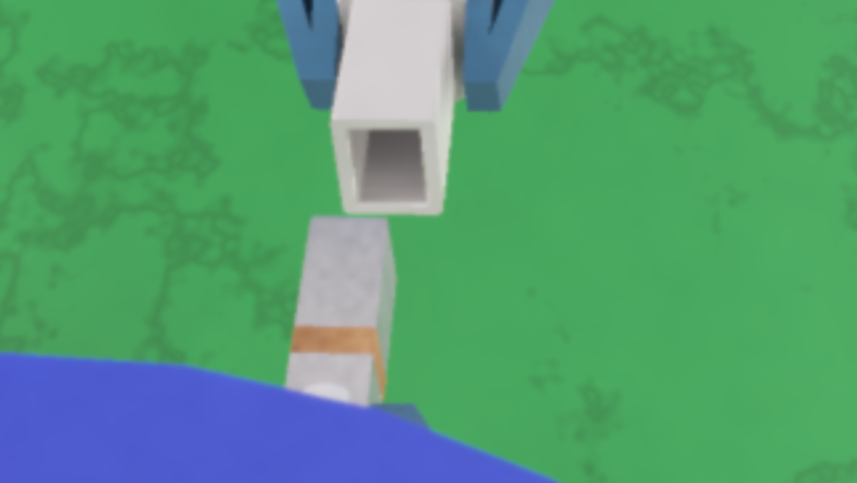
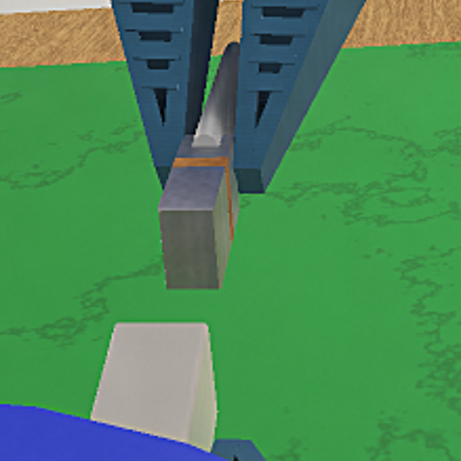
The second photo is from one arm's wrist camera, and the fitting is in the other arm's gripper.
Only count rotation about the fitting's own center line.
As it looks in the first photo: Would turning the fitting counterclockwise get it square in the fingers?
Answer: Yes
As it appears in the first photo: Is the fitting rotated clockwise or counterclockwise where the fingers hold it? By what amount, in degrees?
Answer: Clockwise, 3°
